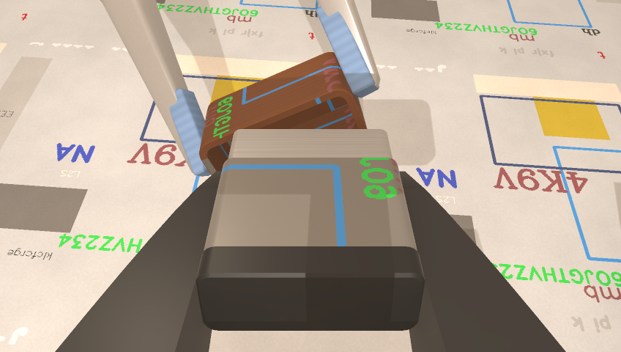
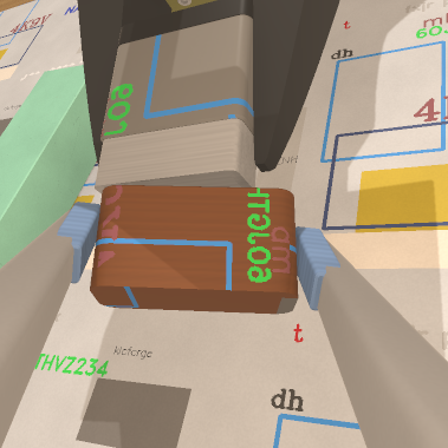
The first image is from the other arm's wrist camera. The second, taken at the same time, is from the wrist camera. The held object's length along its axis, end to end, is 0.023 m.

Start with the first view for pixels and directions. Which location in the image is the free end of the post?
(310, 151)
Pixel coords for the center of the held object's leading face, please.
(283, 144)
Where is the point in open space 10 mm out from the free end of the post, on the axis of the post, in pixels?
(310, 131)
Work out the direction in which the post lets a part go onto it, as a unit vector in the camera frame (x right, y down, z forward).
[0.00, 0.58, -0.81]
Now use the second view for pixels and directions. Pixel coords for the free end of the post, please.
(172, 190)
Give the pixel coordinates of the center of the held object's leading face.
(197, 202)
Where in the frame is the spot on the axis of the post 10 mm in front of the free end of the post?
(167, 229)
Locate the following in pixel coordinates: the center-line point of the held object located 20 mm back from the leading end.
(194, 287)
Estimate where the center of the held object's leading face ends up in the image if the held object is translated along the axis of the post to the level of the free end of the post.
(199, 187)
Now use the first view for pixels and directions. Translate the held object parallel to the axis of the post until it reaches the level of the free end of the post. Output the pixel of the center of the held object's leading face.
(282, 152)
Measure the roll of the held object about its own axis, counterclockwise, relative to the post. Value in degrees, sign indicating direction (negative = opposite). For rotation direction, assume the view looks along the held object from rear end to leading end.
-23
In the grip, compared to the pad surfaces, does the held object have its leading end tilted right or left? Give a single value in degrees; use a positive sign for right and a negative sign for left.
3
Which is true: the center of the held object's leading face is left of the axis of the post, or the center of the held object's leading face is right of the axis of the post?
left
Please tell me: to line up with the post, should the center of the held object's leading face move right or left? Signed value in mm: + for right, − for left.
7
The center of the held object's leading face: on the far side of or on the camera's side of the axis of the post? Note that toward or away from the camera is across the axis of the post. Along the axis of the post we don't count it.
far side
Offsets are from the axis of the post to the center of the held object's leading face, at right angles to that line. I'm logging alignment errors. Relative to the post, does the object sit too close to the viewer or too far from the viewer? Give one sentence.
It sits too far from the viewer.
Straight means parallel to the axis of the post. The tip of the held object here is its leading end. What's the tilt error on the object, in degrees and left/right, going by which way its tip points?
3° right
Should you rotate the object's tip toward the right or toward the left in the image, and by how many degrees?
Toward the left, 3°
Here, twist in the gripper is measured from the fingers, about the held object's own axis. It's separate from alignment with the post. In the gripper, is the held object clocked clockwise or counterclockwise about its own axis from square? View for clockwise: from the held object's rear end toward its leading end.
counterclockwise
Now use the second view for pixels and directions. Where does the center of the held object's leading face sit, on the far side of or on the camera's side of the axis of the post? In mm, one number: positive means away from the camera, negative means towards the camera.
-3
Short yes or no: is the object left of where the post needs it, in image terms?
No
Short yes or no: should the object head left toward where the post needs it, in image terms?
Yes
